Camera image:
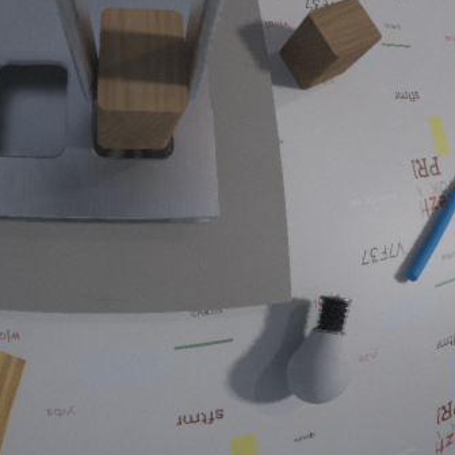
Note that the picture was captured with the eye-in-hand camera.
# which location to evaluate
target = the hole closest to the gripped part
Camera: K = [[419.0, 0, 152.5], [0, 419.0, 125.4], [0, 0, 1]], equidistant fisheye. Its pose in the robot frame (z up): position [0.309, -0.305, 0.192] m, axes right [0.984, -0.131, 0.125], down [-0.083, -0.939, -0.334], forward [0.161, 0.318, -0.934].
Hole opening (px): (132, 109)
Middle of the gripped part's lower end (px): (132, 104)
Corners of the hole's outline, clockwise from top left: (95, 63), (168, 66), (171, 158), (93, 156)
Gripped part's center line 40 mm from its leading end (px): (142, 56)
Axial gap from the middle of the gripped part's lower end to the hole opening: 1.6 mm
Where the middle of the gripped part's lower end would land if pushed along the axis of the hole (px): (132, 105)
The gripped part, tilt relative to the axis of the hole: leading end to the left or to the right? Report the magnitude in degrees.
0°
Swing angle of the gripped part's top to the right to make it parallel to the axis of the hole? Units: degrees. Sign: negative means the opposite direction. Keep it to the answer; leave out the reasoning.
0
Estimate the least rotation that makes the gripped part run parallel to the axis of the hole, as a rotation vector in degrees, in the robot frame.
[0, 0, 0]
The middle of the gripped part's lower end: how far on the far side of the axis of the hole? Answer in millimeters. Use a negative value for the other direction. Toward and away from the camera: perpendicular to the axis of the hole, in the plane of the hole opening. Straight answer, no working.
1.4
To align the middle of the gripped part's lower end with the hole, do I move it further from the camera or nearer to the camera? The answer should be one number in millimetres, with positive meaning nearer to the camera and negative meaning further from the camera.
1.4
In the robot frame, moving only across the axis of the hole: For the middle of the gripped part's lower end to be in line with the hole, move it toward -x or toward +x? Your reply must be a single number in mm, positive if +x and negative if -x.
0.0
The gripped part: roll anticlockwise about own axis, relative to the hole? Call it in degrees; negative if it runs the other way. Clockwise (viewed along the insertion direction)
0
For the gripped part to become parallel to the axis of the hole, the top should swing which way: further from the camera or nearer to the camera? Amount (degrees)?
0°
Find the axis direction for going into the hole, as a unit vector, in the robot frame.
[0.00, 0.00, -1.00]
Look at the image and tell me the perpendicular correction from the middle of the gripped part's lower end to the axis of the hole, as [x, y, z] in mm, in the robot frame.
[0.0, -1.4, 0.0]
